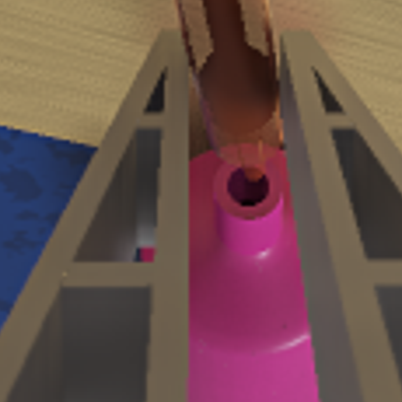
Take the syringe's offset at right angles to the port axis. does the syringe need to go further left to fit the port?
yes

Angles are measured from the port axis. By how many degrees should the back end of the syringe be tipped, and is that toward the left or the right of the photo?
5°, toward the right.

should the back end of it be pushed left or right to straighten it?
right

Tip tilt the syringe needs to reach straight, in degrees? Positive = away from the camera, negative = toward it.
-5°

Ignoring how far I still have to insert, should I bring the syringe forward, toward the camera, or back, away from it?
I should bring it back.

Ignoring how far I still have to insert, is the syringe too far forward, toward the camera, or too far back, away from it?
It's too far forward.
